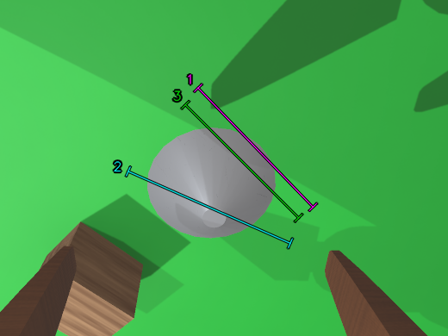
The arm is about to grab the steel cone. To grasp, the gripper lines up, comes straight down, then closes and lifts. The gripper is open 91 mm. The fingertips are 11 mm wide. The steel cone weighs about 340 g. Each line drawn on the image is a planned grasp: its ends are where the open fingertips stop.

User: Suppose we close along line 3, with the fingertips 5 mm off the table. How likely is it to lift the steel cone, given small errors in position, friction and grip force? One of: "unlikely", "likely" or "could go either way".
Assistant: unlikely
